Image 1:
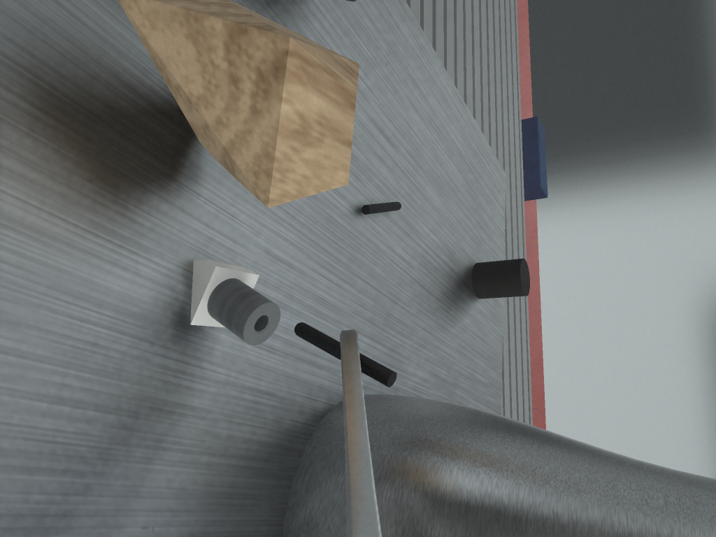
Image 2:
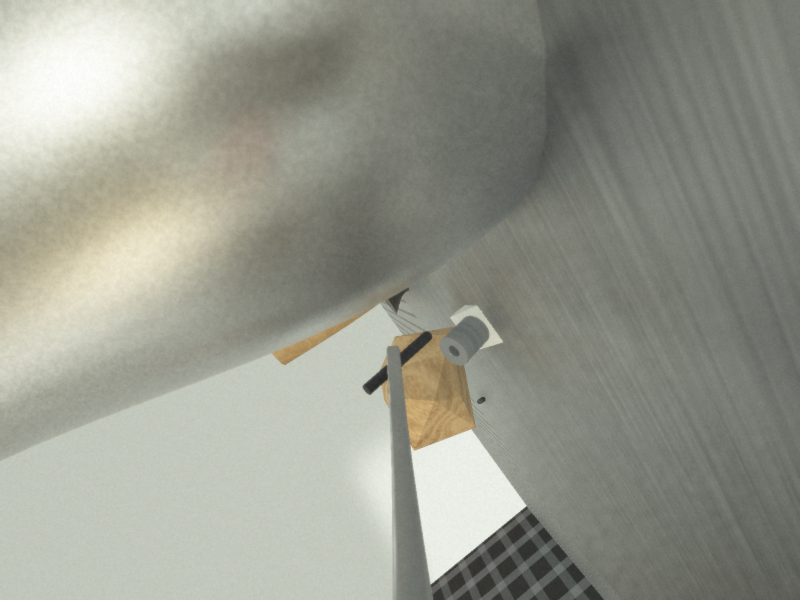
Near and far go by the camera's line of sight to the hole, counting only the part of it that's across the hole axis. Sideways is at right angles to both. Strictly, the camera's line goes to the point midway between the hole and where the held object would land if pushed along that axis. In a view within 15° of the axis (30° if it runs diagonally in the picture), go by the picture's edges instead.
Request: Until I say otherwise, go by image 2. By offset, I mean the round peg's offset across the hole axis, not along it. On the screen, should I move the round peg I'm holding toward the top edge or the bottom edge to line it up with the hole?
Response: bottom
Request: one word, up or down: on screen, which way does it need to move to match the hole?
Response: down
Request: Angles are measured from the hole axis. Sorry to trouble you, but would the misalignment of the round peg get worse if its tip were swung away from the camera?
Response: No
